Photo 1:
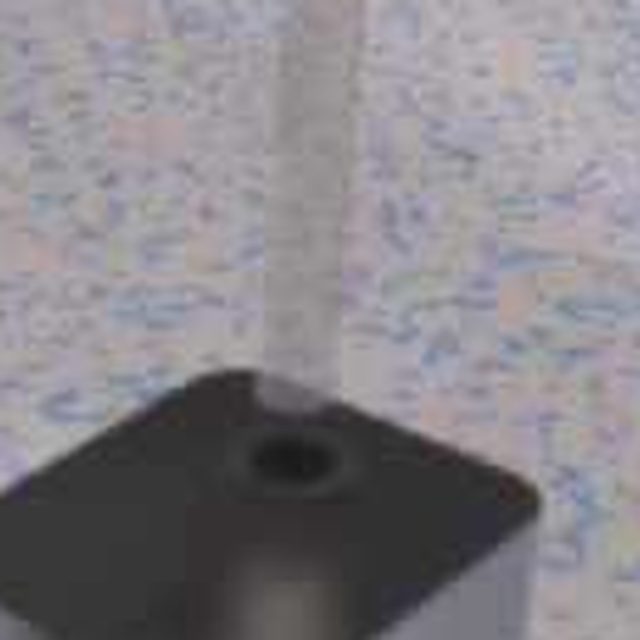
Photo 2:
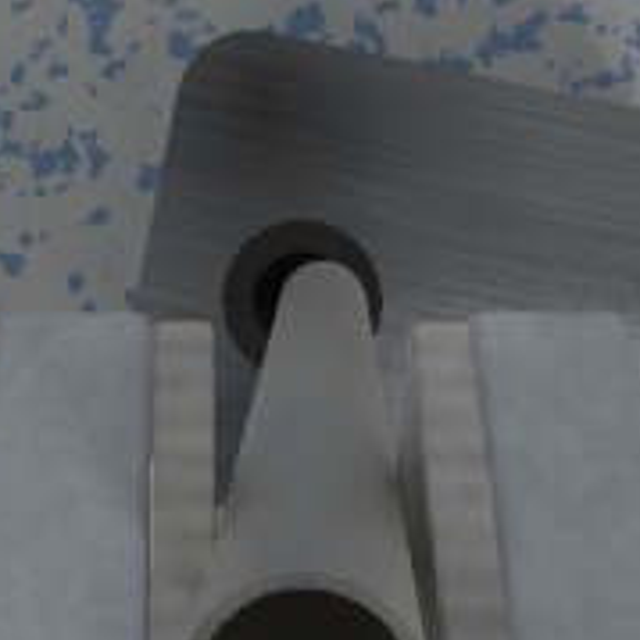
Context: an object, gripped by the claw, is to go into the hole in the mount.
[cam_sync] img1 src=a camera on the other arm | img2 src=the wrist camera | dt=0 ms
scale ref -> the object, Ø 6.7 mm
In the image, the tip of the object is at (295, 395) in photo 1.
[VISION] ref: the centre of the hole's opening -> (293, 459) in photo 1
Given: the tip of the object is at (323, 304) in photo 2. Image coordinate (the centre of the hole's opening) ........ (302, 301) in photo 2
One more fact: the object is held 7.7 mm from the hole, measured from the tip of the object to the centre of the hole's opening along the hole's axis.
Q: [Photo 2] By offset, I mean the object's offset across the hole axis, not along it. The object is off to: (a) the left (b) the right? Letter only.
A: b
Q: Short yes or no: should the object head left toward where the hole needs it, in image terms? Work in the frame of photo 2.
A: Yes
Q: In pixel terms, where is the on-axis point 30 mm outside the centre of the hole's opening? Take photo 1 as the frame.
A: (312, 157)
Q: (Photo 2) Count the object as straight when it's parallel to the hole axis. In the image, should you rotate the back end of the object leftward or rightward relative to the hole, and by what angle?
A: Rightward, 2°
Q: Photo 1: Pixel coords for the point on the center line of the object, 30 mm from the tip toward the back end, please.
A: (319, 77)
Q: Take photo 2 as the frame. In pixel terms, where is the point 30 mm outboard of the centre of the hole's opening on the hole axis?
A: (310, 338)
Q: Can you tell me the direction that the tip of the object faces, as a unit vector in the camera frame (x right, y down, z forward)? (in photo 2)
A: [0.07, 0.10, 0.99]
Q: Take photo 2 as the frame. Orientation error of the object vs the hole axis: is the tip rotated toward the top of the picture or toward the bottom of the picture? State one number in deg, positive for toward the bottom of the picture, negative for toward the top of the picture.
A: 0
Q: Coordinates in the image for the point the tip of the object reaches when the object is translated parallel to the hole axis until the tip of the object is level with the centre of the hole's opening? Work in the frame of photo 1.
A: (290, 468)
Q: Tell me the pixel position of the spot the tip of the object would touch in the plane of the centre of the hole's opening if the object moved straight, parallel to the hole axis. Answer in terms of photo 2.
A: (321, 296)
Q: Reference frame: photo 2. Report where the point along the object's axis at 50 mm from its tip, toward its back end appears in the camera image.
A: (319, 380)
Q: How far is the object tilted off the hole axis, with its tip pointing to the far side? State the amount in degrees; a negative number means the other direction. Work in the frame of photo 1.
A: -2
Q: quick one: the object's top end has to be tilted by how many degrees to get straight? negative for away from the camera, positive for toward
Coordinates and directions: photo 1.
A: +2°
